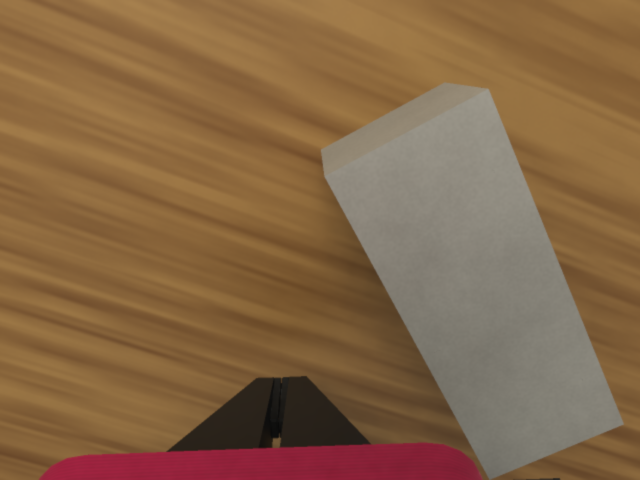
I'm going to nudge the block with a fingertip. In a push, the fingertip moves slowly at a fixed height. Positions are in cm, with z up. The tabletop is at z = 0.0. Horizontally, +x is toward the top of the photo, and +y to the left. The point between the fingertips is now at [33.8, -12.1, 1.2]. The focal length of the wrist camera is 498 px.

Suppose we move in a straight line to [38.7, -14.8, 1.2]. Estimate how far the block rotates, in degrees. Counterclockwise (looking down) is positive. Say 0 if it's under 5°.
-27
